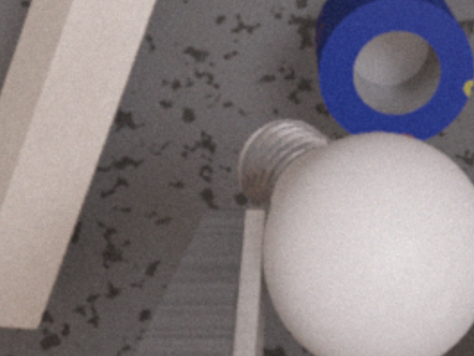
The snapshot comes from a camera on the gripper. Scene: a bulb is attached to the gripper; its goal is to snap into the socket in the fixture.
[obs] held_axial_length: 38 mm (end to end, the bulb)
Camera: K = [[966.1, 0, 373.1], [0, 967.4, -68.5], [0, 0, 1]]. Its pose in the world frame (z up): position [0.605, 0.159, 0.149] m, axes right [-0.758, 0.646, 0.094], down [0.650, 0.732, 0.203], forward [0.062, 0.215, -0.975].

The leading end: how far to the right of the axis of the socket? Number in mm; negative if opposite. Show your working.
Leading end at (279, 161), socket at (397, 73)
Gap along the axis ≈ 18.3 mm
Pushed straight in, it lands at (279, 106)
Its miss has a component of 121.6 px left
Scale that way ≈ 6.93 px/mm
Offset = 121.6 / 6.93 = 17.5 mm
Answer: -17.5

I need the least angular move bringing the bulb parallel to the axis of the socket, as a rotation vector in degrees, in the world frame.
[13, 19, 0]

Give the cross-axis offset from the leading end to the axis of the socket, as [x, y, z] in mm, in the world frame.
[-15.9, 7.6, 0.0]

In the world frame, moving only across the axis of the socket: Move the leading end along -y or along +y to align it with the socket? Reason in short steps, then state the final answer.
Move right ≈ 17.6 mm, along [-0.85, 0.53, 0.00]
Move to the far side ≈ -2.0 mm, along [0.53, 0.85, 0.00]
y: 17.6 × 0.53 + -2.0 × 0.85 = 7.6 mm
Answer: +y

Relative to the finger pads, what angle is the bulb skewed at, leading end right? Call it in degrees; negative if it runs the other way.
-28

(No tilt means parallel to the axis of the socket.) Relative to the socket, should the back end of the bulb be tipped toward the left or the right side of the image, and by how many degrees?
Toward the left side, 23 degrees

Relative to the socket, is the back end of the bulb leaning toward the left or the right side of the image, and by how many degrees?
Toward the right side, 23 degrees

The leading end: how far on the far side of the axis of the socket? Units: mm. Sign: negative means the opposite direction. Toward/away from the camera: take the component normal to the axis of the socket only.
2.0

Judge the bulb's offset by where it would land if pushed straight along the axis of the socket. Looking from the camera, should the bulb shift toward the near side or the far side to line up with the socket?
Near side

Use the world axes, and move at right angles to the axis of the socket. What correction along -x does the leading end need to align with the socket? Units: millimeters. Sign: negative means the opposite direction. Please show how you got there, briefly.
Move right ≈ 17.6 mm, along [-0.85, 0.53, 0.00]
Move to the far side ≈ -2.0 mm, along [0.53, 0.85, 0.00]
x: 17.6 × -0.85 + -2.0 × 0.53 = -16.0 mm
Answer: 16.0

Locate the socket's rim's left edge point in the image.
(353, 80)

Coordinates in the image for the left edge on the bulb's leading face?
(236, 177)

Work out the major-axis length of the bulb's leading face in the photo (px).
94

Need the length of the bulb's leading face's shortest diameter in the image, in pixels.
78

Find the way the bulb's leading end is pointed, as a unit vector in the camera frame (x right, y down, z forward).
[-0.47, -0.13, 0.87]

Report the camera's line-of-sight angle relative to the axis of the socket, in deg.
21

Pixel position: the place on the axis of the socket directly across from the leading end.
(414, 123)
